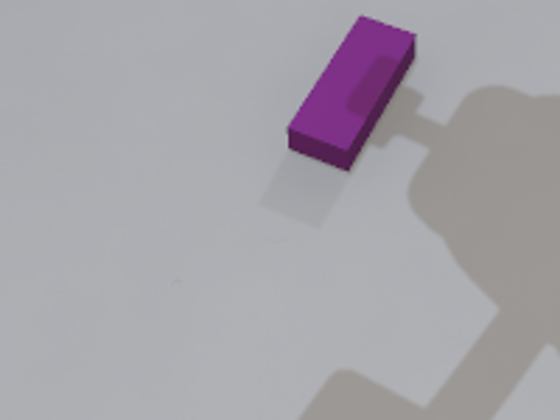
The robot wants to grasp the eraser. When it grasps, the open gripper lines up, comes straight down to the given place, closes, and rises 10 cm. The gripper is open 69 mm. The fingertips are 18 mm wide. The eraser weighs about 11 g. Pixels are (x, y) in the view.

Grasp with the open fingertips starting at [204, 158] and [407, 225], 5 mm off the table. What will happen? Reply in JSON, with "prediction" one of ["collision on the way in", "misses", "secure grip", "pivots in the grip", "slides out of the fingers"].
{"prediction": "misses"}
